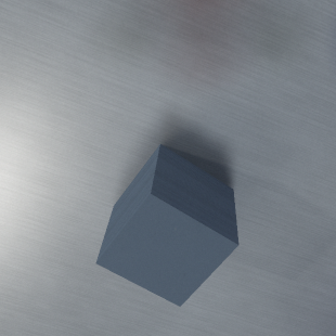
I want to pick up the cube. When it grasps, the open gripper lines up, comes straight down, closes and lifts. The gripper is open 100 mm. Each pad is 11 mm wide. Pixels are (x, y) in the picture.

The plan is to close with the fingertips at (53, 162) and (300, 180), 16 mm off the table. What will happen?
It slips out as the fingers close.
